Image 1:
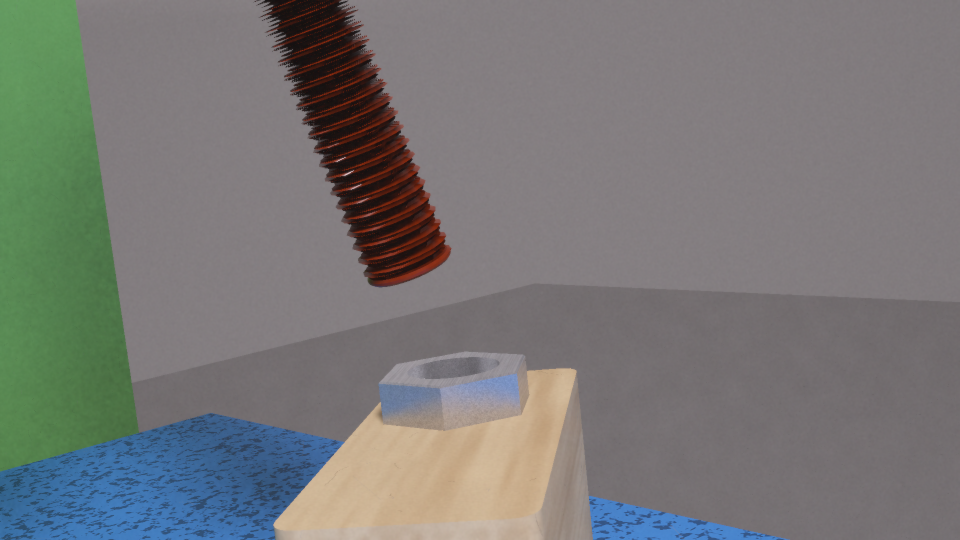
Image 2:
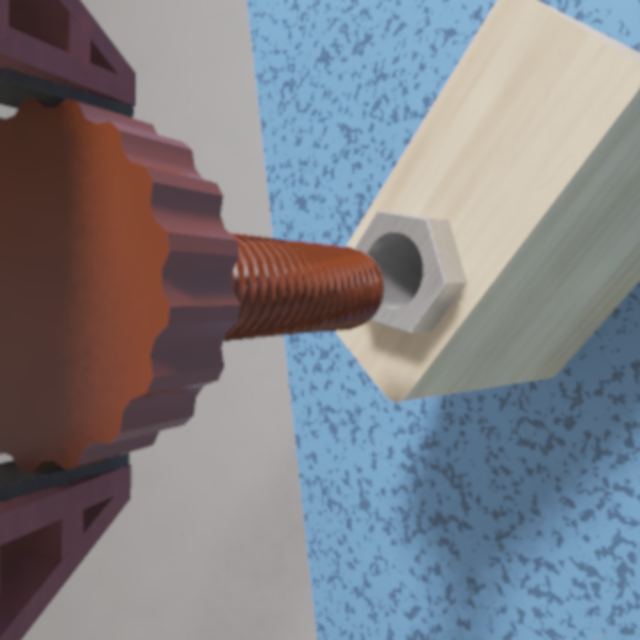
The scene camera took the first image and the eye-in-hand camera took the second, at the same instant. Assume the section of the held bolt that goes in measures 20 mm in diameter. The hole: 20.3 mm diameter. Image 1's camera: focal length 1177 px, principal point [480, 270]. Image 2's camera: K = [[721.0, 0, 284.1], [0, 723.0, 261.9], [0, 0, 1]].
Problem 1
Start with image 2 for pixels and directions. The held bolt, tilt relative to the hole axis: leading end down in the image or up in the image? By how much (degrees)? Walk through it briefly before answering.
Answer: Leading end at [348, 288]
50 mm back along its center line: [223, 286]
If it were straight, that would be at [169, 288]
The difference has a component of 3.5 px up in the image
At about 5.39 px/mm, that's 3.5 / 5.39 = 0.6 mm
Its tail end leans asin(0.6 / 50) = 1° that way, so its leading end points down in the image
=> down, 1 degree
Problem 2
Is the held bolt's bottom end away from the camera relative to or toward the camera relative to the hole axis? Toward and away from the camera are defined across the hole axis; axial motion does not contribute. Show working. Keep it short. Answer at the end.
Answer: Image 2: leading end at [348, 288], hole at [392, 270]
Image 1: leading end at [410, 268], hole at [453, 367]
Let g be the gap along the axis, d the offset away from image 2's camera, and s the offset downward in image 2
s ≈ 4.7 mm
In image 2 it looks 10.4 mm out along the axis: 0.64 g + 0.77 d - 0.01 s = 10.4
In image 1 it looks 22.4 mm out along the axis: 0.98 g + 0.1 d + 0.18 s = 22.4
Solving: g = 22.5 mm, d = -5.1 mm
=> toward
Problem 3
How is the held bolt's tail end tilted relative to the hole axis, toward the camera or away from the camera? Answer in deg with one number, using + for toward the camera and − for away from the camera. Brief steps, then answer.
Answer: Leading end at [348, 288]
50 mm back along its center line: [223, 286]
If it were straight, that would be at [169, 288]
The difference has a component of 45.0 px toward the camera
At about 3.07 px/mm, that's 45.0 / 3.07 = 14.7 mm
Its tail end leans asin(14.7 / 50) = 17° that way, so its leading end points away from the camera
=> 17
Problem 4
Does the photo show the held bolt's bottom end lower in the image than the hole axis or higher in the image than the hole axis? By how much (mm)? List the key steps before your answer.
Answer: Leading end at [348, 288], hole at [392, 270]
Gap along the axis ≈ 22.5 mm
Pushed straight in, it lands at [408, 288]
Its miss has a component of 18.1 px down in the image
Scale that way ≈ 3.83 px/mm
Offset = 18.1 / 3.83 = 4.7 mm
=> lower, 4.7 mm
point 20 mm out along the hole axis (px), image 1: [443, 277]
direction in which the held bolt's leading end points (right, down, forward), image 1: [0.34, 0.90, 0.28]
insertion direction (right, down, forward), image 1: [0.11, 0.99, 0.13]
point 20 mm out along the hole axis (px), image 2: [339, 268]
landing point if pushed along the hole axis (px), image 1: [421, 369]
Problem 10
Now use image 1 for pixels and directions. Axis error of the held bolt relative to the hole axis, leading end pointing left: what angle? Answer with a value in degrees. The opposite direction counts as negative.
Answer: -15
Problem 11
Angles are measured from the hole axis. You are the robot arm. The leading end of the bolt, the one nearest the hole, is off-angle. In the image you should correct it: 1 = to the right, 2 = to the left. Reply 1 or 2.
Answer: 2
